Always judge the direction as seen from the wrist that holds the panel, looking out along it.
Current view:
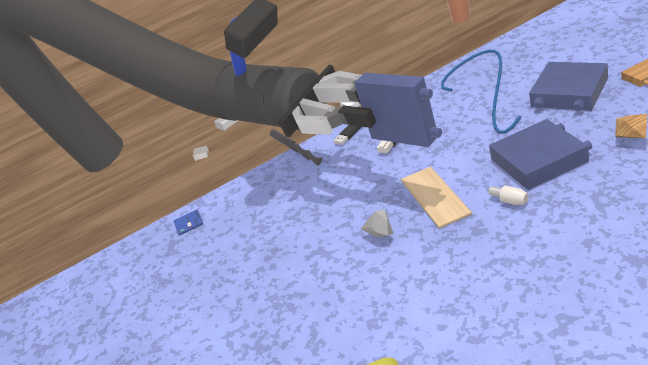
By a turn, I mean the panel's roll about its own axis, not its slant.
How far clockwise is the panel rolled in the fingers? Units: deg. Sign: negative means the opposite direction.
-8
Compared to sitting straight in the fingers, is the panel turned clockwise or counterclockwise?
counterclockwise
